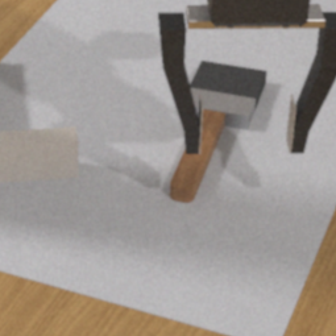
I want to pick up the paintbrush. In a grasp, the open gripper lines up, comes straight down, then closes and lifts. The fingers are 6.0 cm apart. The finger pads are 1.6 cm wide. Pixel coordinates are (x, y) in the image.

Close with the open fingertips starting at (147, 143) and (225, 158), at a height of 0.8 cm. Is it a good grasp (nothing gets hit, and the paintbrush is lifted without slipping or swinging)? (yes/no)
yes
